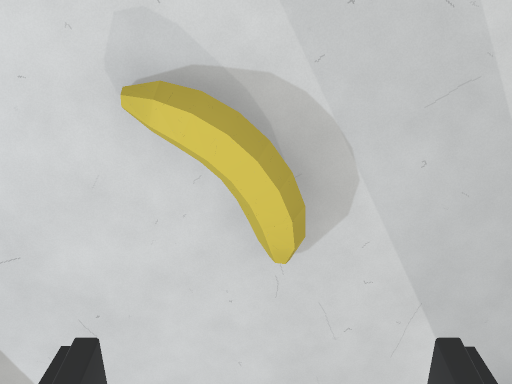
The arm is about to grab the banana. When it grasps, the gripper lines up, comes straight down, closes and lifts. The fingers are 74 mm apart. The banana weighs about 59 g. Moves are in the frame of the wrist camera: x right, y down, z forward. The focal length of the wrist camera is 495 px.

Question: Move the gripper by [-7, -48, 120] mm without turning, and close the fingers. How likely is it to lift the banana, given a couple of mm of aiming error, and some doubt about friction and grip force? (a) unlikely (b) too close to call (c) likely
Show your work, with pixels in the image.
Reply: Open fingertips: [166, 172] and [324, 172]
Their height above the table: 23 mm
Way in: clear.
The fingers overlap it by 4 mm from their tips.
They meet a corner or a slope.
That's too steep for friction to hold.
Answer: a
